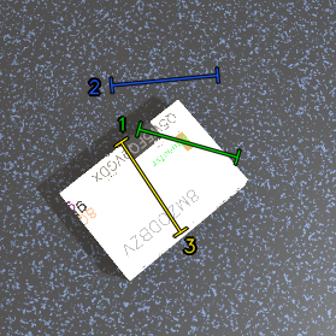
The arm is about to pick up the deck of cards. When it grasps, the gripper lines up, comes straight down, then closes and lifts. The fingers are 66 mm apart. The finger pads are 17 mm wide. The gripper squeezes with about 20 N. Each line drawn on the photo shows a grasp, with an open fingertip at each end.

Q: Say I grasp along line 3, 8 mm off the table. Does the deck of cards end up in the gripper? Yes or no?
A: No
